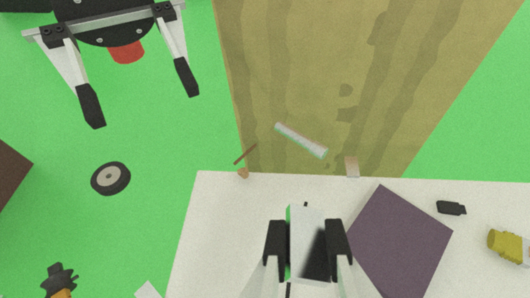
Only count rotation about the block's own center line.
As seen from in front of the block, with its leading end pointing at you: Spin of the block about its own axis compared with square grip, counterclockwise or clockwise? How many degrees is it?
counterclockwise, 26.0 deg
